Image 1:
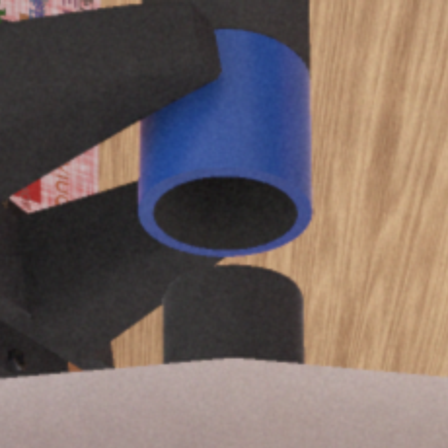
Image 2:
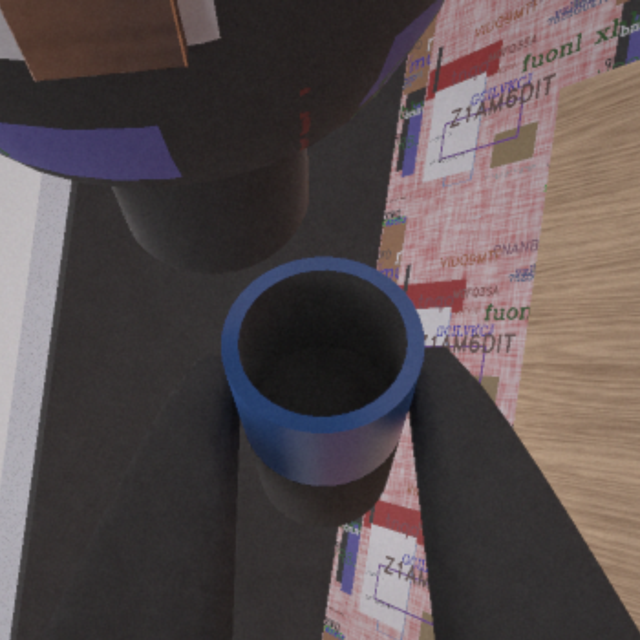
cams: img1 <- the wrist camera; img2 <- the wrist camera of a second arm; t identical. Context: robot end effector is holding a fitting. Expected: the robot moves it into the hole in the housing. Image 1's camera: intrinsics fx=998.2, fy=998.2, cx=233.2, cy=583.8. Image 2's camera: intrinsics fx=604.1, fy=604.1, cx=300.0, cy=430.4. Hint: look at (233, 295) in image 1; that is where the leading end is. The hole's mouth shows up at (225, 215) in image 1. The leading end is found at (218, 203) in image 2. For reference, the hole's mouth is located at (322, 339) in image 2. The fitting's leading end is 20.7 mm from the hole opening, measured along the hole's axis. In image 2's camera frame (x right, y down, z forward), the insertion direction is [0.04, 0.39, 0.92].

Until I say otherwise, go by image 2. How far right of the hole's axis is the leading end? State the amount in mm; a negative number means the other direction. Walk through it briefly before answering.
Leading end at (218, 203), hole at (322, 339)
Gap along the axis ≈ 20.7 mm
Pushed straight in, it lands at (241, 303)
Its miss has a component of 75.8 px left
Scale that way ≈ 6.72 px/mm
Offset = 75.8 / 6.72 = 11.3 mm
So: -11.3
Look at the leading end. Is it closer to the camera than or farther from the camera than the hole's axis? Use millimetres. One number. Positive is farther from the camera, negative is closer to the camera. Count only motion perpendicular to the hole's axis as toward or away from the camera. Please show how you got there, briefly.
Image 2: leading end at (218, 203), hole at (322, 339)
Image 1: leading end at (233, 295), hole at (225, 215)
Let g be the gap along the axis, d the offset away from image 2's camera, and s the offset to the right in image 2
s ≈ -11.3 mm
In image 2 it looks 16.3 mm out along the axis: 0.52 g + 0.85 d + 0.1 s = 16.3
In image 1 it looks 11.5 mm out along the axis: 0.88 g - 0.24 d + 0.42 s = 11.5
Solving: g = 20.6 mm, d = 7.9 mm
So: 7.9
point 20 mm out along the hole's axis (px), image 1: (225, 326)
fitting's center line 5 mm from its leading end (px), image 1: (233, 325)
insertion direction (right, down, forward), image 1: [0.00, -0.99, 0.15]
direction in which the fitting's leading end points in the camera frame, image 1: [0.00, -0.99, 0.15]
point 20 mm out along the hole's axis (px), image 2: (320, 248)
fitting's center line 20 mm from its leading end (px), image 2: (181, 38)
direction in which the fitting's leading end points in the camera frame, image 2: [0.04, 0.39, 0.92]
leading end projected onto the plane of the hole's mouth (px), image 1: (233, 171)
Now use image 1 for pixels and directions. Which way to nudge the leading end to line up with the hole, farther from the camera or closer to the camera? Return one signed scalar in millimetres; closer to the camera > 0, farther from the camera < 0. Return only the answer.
-13.7
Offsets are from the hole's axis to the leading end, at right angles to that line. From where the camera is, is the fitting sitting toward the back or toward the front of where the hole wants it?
front
